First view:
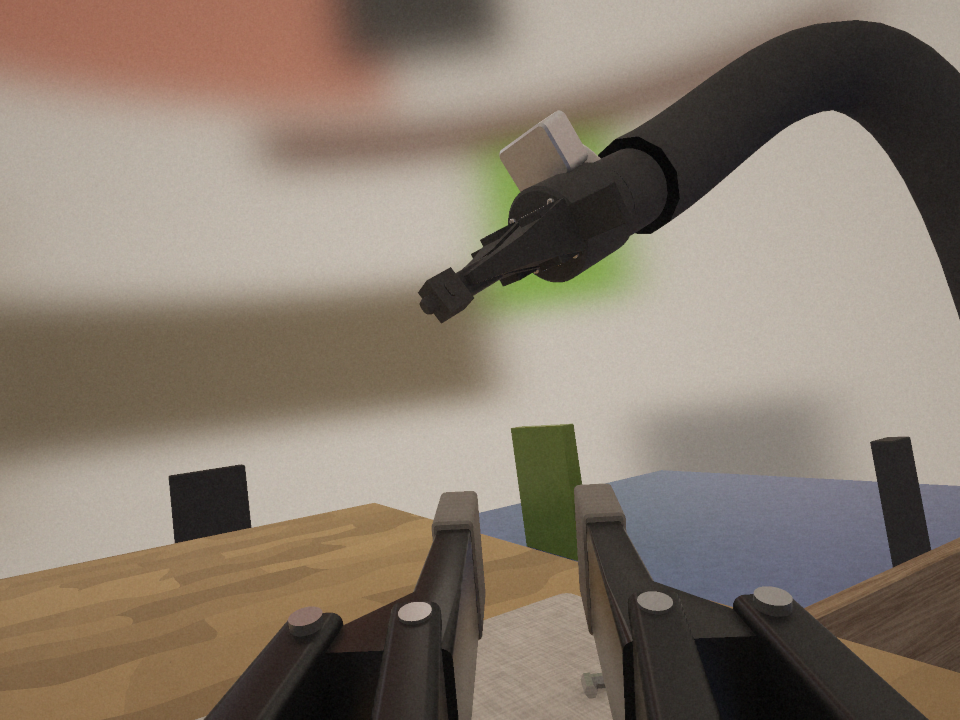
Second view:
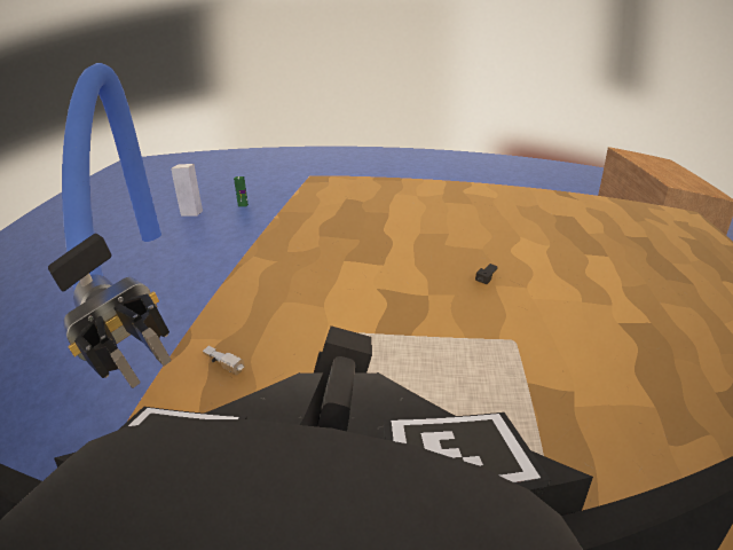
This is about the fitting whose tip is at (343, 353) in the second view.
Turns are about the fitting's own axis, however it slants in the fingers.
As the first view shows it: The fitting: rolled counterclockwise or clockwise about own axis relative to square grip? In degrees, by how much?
counterclockwise, 16°
